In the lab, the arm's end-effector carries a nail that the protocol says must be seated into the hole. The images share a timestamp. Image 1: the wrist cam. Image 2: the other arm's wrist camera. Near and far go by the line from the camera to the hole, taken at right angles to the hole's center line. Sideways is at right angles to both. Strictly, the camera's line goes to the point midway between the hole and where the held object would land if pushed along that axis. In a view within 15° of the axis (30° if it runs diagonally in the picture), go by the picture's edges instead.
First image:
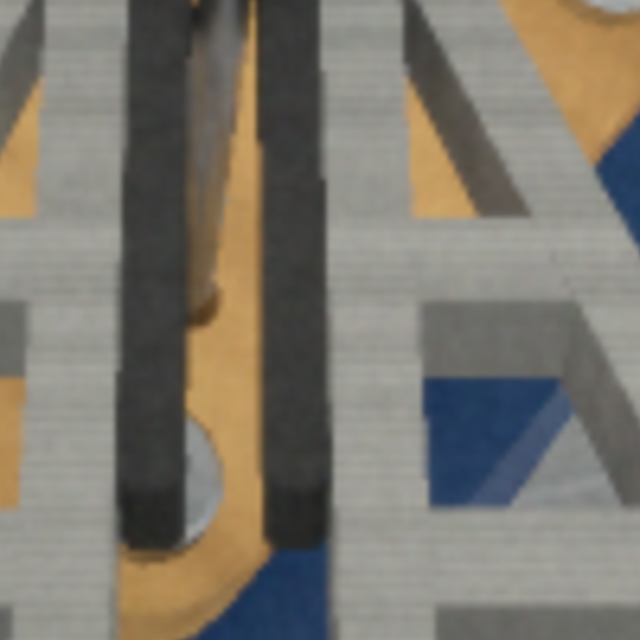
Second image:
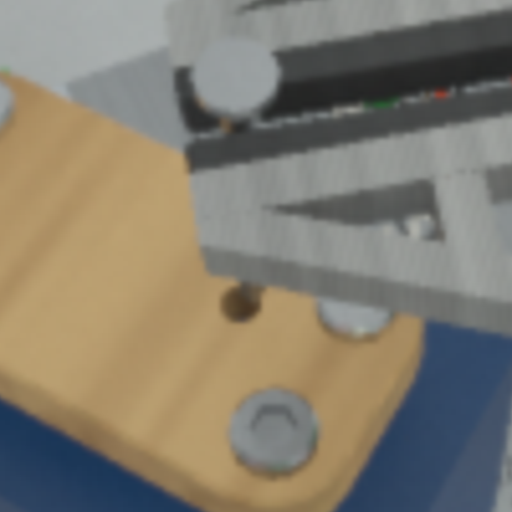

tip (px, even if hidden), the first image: (184, 316)
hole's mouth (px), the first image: (185, 295)
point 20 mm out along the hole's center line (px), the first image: (270, 88)
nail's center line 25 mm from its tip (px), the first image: (218, 40)
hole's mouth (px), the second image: (240, 304)
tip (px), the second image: (254, 301)
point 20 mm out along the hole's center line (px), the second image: (226, 158)
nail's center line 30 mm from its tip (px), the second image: (238, 114)
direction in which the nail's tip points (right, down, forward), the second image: [0.00, 0.51, 0.86]
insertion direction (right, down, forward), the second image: [0.02, 0.61, 0.79]
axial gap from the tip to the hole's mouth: 0 mm
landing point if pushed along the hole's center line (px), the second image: (254, 302)
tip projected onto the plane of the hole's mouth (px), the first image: (183, 317)

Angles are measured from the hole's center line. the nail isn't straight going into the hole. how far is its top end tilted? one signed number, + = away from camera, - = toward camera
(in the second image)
-7°

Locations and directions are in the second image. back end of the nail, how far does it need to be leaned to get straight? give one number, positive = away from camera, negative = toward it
+7°

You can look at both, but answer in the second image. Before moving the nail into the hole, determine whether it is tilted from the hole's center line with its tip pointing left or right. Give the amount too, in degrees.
0°

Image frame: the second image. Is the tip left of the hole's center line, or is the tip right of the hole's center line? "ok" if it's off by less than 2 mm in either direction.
ok
